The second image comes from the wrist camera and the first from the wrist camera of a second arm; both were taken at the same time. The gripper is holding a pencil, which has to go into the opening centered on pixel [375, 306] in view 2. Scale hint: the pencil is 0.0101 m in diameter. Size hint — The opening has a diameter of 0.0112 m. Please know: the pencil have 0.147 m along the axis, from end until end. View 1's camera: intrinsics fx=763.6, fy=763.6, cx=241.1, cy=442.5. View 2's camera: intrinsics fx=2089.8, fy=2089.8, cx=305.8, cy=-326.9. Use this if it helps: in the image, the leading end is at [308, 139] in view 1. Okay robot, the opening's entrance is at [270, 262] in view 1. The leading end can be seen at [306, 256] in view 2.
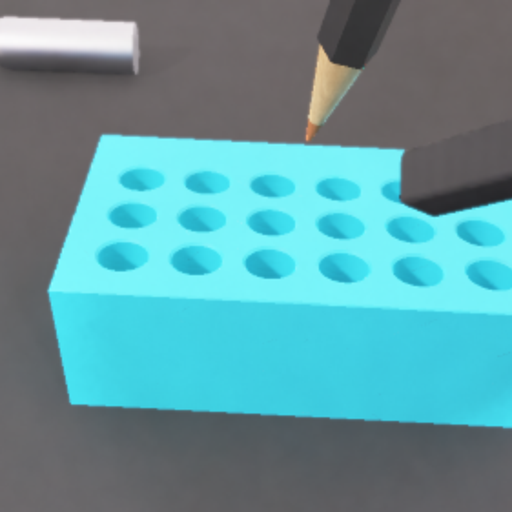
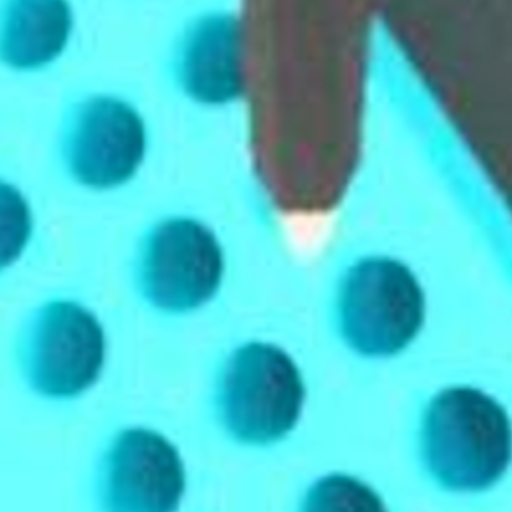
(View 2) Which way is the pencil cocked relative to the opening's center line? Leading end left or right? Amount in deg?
12° left
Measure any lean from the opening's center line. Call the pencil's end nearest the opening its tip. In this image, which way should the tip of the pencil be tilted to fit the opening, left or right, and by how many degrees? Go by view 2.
Right, 12 degrees
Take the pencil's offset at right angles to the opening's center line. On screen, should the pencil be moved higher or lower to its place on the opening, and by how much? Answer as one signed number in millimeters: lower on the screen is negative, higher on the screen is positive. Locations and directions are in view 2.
-6.1 mm
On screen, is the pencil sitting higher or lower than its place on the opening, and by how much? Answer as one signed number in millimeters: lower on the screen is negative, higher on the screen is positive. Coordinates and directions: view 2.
+6.1 mm
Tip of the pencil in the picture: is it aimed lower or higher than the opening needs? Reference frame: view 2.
lower
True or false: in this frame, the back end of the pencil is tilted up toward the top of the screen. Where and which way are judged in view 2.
True
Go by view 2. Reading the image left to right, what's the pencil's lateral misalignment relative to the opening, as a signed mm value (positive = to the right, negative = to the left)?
-0.8 mm
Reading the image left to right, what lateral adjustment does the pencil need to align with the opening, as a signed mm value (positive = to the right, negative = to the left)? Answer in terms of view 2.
+0.8 mm
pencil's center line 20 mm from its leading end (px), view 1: [342, 56]
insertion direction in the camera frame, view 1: [-0.03, 0.66, 0.75]
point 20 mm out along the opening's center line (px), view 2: [336, 317]
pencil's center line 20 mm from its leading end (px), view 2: [306, 176]
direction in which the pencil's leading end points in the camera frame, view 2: [0.00, 0.58, 0.82]
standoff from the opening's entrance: 29.8 mm
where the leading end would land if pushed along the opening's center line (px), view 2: [367, 247]
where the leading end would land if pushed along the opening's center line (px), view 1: [295, 270]
